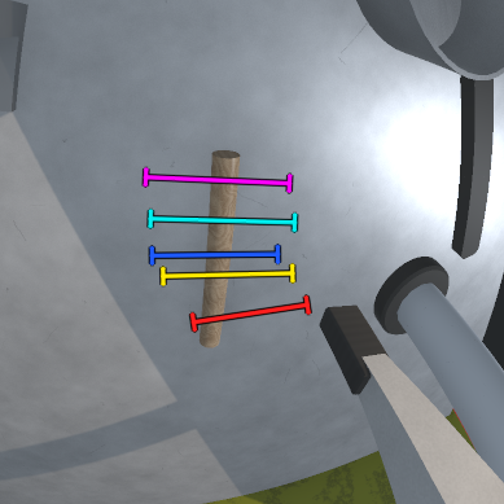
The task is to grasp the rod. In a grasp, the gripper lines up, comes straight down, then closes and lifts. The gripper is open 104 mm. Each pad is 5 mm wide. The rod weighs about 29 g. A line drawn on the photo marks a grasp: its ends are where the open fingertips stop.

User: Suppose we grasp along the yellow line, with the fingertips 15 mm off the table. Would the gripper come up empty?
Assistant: Yes.
